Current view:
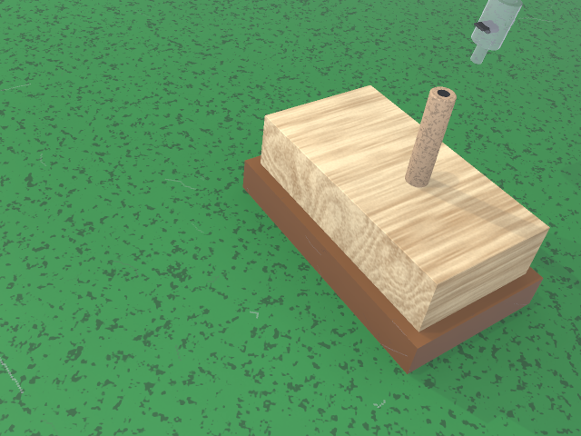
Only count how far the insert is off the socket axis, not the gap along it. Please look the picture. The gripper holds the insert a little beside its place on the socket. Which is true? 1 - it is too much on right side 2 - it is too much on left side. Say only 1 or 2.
1
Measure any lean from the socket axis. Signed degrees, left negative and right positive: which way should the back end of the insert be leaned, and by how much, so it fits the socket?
-7°
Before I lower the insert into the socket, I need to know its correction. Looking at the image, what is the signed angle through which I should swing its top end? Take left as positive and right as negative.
7°
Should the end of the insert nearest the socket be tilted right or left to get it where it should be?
right
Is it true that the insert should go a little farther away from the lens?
No
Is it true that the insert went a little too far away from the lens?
Yes
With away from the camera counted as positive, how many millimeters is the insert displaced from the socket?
15.7 mm
